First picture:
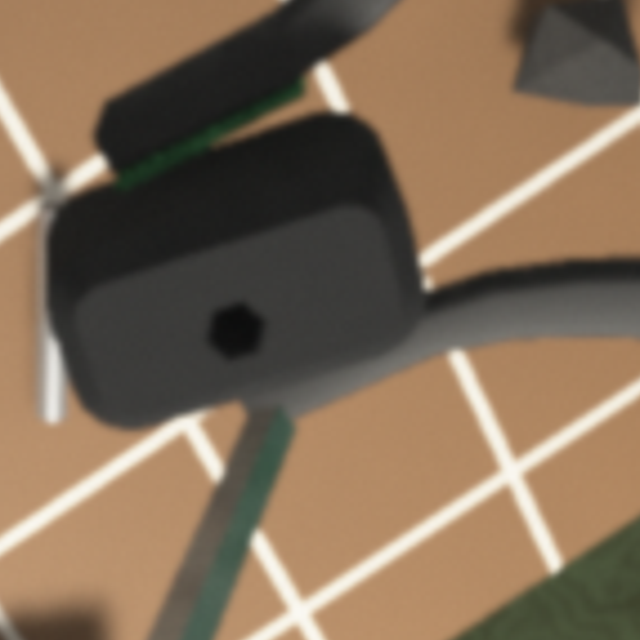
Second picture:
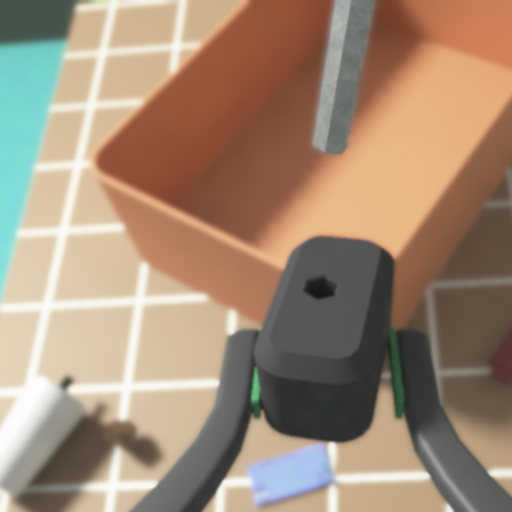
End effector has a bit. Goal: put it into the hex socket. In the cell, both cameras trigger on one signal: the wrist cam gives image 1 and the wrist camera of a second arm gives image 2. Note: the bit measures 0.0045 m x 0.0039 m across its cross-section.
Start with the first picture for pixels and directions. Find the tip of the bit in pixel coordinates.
(269, 430)

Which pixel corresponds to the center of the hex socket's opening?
(235, 330)

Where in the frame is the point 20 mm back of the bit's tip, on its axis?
(224, 537)

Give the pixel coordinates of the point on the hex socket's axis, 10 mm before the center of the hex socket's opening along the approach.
(245, 382)

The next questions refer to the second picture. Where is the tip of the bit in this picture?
(329, 148)

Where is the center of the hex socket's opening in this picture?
(321, 287)

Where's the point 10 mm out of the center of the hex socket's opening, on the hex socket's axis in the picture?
(319, 231)

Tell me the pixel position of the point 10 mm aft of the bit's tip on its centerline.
(345, 60)

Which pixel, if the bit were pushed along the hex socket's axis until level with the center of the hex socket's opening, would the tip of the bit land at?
(332, 294)

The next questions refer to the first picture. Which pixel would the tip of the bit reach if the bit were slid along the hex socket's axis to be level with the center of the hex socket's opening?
(244, 304)

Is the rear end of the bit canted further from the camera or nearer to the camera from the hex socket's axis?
nearer

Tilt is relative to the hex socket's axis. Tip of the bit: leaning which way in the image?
Right

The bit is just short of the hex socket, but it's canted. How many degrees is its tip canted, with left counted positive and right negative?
-12.8°

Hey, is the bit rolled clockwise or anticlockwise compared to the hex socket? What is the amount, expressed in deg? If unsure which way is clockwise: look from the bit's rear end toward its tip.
5.4 degrees clockwise

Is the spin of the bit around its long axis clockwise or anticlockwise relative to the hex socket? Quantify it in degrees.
5.4 degrees clockwise

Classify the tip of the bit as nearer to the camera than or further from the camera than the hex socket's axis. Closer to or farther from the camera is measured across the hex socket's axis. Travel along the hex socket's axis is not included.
nearer

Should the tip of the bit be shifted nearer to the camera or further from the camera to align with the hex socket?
further

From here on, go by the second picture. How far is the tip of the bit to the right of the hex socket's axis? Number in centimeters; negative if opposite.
0.16

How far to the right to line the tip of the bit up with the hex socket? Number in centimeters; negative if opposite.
-0.16
